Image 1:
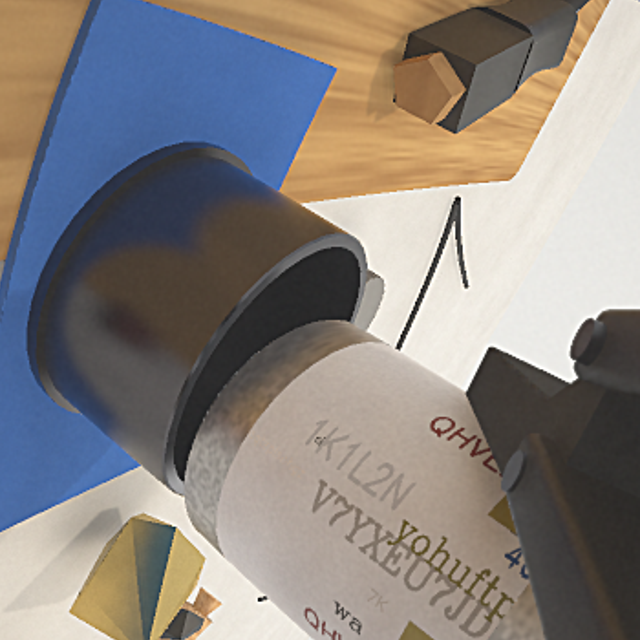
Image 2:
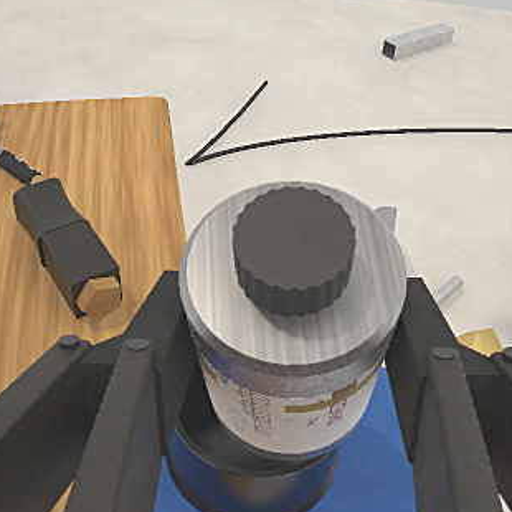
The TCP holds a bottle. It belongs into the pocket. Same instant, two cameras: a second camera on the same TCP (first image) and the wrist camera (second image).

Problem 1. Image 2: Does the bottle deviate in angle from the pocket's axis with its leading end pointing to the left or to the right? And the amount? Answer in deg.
Right, 4 deg
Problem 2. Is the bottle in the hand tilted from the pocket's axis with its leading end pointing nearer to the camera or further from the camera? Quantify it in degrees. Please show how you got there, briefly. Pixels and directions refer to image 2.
If it were straight, the bottle would be seen about 36° from end-on
It's seen about 21° from end-on
Its tail end leans 36 - 21 = 15° nearer to the camera, so its leading end points further from the camera
=> Further, 15 deg
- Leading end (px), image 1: [283, 433]
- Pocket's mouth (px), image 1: [274, 371]
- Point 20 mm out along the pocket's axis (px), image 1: [354, 429]
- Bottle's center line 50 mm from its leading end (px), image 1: [483, 583]
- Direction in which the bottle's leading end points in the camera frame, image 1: [-0.73, -0.50, 0.46]
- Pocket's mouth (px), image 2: [259, 396]
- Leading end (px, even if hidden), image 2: [289, 386]
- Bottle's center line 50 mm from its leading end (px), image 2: [291, 318]
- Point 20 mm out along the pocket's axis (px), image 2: [264, 361]
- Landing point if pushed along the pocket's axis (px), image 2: [286, 400]
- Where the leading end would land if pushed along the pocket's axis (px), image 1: [252, 410]
